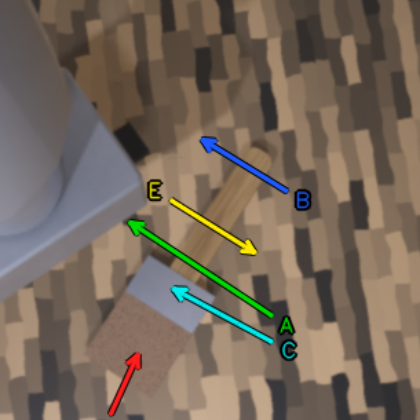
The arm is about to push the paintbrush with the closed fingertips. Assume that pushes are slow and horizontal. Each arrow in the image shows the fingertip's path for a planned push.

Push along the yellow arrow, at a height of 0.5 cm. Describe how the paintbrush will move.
It slides, and turns clockwise by about 30° (seen from above).
